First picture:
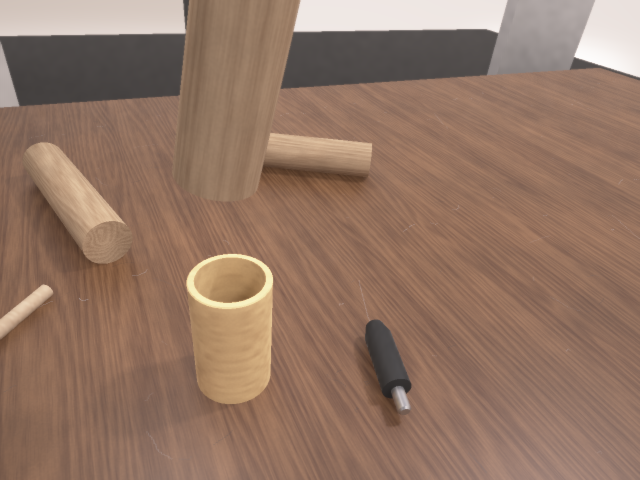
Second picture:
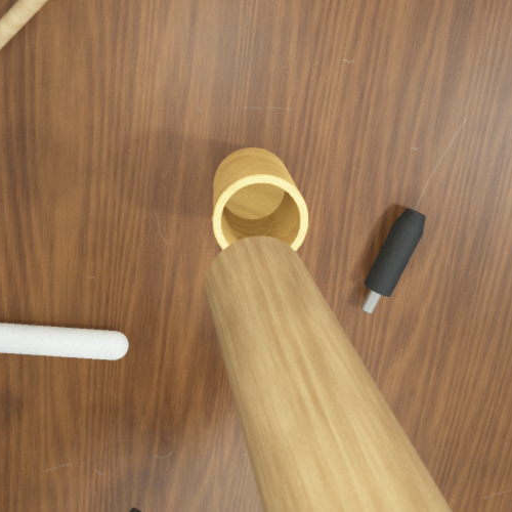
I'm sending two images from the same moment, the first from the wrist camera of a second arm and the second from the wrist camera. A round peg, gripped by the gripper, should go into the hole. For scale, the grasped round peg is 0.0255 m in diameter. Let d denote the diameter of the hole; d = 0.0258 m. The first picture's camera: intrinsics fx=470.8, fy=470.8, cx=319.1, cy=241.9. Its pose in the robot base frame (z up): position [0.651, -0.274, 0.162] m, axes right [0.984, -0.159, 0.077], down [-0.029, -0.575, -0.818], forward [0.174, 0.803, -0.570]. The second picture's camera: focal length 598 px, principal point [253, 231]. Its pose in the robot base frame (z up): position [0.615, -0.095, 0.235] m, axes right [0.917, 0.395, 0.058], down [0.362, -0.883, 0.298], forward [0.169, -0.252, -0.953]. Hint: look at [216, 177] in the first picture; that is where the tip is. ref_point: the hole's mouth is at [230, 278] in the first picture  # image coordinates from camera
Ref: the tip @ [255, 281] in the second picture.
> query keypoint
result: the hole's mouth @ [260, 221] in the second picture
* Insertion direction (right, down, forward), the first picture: [-0.08, 0.82, 0.57]

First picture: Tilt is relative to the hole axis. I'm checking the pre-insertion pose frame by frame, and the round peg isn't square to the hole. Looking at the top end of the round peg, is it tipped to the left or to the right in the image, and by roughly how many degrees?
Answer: To the right, about 11°

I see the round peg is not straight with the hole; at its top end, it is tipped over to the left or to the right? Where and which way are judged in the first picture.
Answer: It is tipped to the right.
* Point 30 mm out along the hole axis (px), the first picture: [227, 207]
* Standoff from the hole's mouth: 4.3 cm

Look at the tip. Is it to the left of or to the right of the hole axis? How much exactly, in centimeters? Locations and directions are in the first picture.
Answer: Left, 0.3 cm

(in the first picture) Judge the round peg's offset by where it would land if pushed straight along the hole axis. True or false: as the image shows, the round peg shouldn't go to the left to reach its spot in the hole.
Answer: True
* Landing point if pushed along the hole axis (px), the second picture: [247, 230]
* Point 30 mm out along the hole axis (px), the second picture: [268, 253]
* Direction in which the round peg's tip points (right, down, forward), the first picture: [-0.27, 0.77, 0.58]

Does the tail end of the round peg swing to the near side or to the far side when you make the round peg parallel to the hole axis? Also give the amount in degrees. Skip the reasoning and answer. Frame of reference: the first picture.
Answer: Far side, 4°

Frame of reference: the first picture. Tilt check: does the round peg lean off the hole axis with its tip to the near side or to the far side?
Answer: Far side
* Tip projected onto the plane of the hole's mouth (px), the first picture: [222, 287]
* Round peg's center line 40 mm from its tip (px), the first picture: [238, 42]

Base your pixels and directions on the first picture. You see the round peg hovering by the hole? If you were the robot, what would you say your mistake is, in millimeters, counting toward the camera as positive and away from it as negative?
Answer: +4 mm

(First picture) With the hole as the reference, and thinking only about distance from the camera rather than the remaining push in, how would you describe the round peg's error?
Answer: Closer to the camera than the target
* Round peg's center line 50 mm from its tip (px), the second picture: [313, 418]
